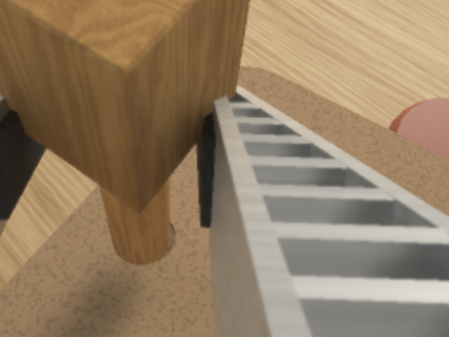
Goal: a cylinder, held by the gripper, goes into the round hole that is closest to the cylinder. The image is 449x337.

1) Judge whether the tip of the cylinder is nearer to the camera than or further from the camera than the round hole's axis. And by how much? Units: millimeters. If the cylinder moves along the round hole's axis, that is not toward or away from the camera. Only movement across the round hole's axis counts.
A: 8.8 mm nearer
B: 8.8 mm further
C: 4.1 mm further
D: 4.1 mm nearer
D
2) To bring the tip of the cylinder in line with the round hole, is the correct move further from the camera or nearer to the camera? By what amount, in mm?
4.1 mm further
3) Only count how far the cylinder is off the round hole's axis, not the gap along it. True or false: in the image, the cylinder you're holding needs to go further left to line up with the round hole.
False
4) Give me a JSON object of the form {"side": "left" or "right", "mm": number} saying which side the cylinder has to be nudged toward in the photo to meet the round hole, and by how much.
{"side": "right", "mm": 1.4}
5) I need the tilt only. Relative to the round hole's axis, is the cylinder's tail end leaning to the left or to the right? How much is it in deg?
1 deg left
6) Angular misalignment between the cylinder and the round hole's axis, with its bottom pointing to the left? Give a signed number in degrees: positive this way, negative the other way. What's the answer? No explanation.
-1
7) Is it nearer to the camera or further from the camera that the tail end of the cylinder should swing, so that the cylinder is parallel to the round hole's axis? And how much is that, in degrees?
8 deg further
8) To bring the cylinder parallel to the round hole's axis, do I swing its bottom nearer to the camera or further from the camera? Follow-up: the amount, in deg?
8 deg nearer
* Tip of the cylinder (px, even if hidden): (141, 238)
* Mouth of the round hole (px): (147, 236)
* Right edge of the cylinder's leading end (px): (163, 237)
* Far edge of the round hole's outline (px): (146, 211)
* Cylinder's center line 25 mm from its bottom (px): (136, 196)
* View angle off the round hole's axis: 28 deg
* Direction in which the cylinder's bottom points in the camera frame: [-0.01, 0.58, 0.82]
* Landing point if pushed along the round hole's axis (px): (142, 251)
